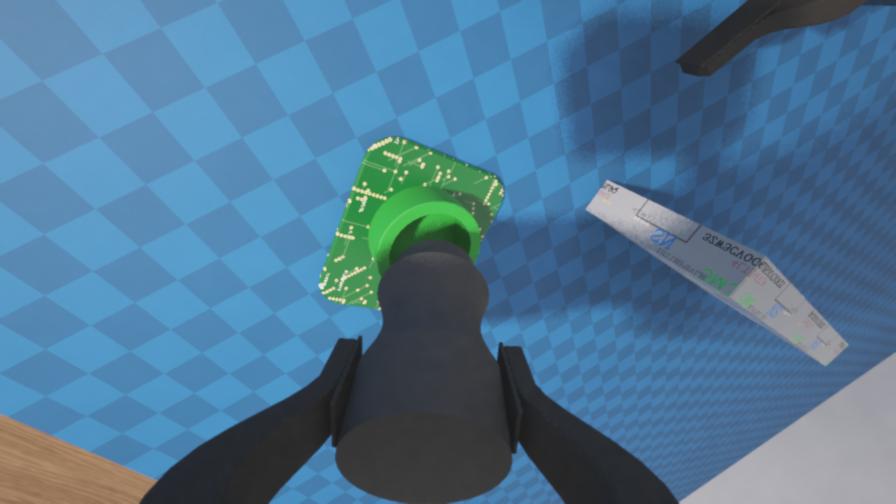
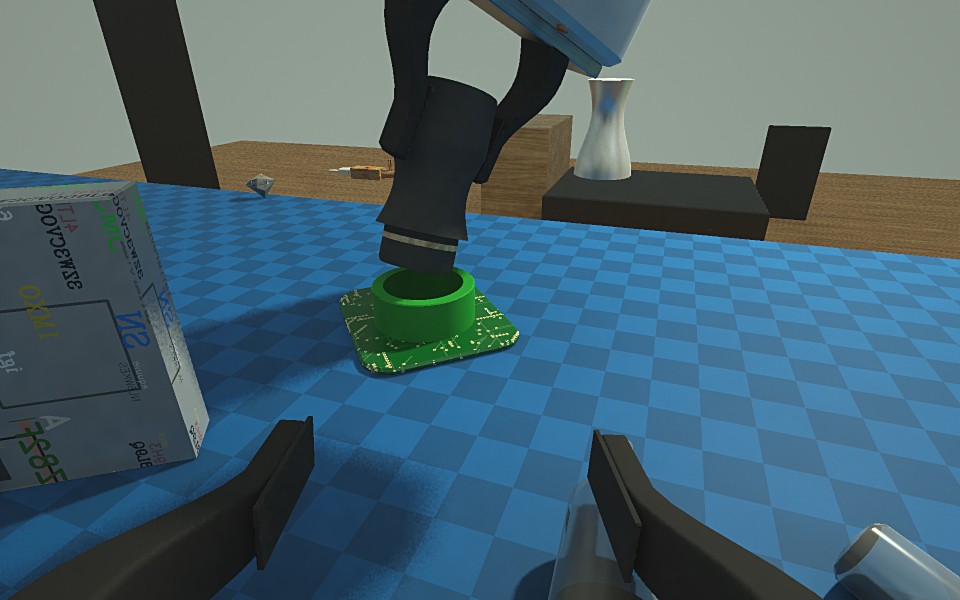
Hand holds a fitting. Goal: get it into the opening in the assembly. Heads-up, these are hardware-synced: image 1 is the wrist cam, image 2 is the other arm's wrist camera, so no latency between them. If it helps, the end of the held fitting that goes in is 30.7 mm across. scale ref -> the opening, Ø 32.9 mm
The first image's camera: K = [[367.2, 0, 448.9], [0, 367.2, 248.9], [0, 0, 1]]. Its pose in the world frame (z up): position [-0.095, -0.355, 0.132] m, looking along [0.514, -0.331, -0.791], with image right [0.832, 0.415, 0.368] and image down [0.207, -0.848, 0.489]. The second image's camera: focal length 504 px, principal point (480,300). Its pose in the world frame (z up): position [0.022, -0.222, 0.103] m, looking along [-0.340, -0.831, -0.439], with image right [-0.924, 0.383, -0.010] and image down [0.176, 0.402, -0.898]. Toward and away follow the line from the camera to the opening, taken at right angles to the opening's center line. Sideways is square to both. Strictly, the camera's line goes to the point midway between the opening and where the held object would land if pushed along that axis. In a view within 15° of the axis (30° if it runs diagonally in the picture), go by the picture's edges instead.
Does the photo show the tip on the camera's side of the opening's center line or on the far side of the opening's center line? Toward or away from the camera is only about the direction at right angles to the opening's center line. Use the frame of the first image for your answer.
Far side
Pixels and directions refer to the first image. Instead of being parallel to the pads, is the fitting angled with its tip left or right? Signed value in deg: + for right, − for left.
0
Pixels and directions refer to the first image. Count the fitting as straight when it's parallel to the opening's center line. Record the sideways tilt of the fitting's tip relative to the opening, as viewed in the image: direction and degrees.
Right, 20°
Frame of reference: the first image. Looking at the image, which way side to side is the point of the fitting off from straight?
Right
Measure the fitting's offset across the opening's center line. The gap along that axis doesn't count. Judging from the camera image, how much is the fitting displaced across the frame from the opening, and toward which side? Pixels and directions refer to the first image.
2.9 mm toward the left
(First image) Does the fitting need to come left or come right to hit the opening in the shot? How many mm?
Right, 2.9 mm
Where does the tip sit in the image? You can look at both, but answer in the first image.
(434,272)
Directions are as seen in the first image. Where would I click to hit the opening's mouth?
(431,253)
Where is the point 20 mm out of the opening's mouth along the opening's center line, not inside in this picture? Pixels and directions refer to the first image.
(451,282)
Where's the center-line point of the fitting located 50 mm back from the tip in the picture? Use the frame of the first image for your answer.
(428,386)
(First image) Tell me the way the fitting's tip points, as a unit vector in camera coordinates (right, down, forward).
[0.00, -0.55, 0.84]
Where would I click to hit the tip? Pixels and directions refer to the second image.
(415,266)
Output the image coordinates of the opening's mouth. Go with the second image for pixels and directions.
(423,282)
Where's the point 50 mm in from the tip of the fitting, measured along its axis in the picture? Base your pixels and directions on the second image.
(439,143)
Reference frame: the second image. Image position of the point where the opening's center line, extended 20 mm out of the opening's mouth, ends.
(420,235)
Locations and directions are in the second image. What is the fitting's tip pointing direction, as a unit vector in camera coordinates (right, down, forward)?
[-0.21, 0.97, 0.15]
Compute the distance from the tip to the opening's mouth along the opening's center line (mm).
5.5 mm
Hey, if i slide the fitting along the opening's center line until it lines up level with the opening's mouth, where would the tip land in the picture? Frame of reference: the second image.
(416,278)
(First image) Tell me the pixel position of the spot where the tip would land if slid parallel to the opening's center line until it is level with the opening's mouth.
(430,264)
